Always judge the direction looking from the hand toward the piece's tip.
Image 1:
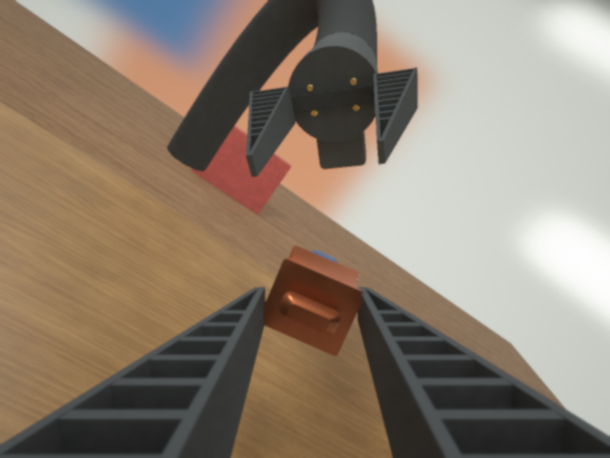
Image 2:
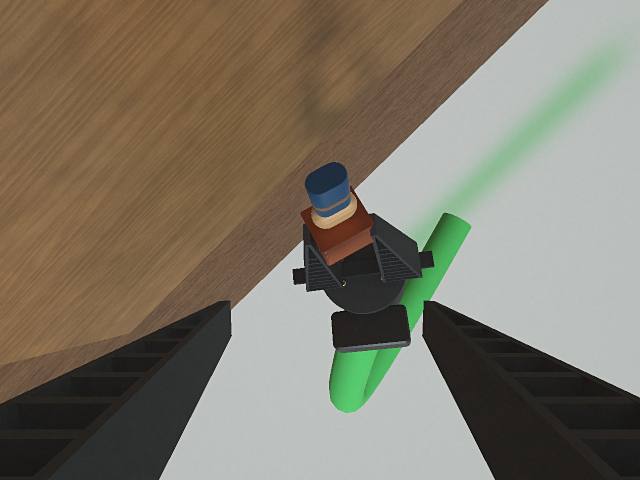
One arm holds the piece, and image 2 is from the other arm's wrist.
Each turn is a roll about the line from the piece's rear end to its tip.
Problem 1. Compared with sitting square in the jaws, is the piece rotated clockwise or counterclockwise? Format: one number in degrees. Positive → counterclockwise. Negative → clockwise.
-23

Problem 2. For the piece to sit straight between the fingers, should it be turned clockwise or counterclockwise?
Counterclockwise

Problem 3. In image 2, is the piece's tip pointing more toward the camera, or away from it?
Toward
